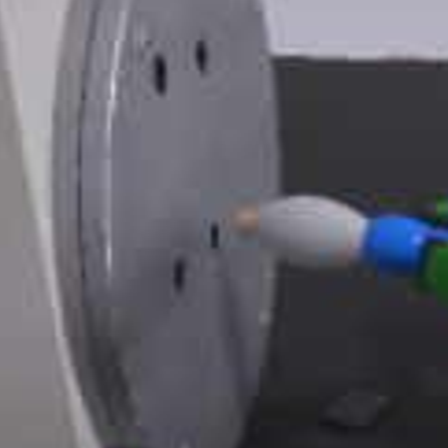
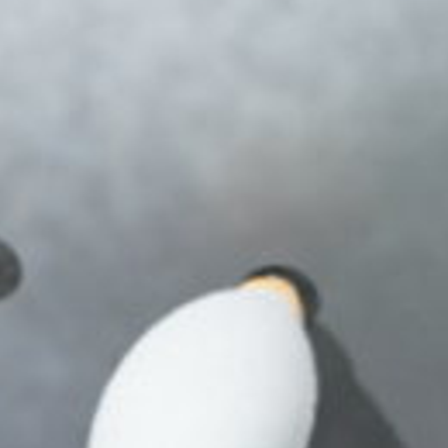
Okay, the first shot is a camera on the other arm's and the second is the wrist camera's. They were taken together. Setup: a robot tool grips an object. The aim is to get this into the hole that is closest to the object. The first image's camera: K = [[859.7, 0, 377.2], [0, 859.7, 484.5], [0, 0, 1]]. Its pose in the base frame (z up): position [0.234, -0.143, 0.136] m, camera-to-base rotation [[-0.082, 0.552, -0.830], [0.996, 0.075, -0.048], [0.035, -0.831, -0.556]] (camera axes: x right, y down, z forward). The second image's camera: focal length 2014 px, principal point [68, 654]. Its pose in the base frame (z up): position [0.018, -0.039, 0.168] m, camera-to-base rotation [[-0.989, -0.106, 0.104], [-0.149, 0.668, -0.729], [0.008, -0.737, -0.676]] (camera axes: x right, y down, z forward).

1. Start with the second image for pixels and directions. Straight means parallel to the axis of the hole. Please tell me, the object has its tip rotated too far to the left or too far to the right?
Too far to the right.
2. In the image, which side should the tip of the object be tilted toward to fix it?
Left
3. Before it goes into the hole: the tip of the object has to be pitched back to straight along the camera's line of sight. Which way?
Away from the lens
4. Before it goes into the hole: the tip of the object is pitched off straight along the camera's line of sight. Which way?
Toward the lens
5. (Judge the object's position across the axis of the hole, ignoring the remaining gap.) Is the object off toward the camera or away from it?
toward
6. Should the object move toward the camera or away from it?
away
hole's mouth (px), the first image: [214, 237]
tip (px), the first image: [238, 221]
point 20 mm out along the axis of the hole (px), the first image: [292, 243]
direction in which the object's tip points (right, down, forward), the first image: [-0.95, -0.21, 0.22]
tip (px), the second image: [274, 298]
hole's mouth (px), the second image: [278, 302]
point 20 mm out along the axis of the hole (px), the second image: [250, 427]
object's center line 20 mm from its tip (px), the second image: [203, 426]
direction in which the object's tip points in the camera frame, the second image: [0.36, -0.64, 0.68]
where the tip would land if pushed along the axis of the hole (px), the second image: [282, 261]
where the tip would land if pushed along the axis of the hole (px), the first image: [213, 220]
